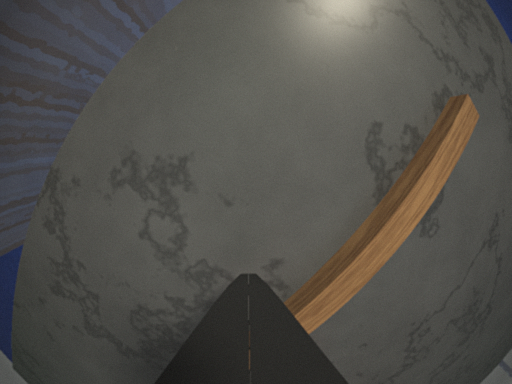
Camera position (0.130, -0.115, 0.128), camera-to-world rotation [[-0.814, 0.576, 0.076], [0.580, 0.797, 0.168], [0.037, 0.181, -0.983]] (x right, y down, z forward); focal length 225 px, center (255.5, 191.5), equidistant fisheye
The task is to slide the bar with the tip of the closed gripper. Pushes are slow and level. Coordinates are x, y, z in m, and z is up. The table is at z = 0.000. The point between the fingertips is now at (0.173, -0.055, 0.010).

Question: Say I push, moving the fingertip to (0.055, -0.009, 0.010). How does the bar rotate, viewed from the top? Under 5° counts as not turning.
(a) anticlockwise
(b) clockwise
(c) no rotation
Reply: c

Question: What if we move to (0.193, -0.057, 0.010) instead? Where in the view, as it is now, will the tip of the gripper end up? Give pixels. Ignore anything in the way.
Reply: (220, 290)

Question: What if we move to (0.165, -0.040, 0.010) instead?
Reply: (273, 286)

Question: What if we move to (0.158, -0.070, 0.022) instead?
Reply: (255, 256)

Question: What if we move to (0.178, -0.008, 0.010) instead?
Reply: (283, 323)
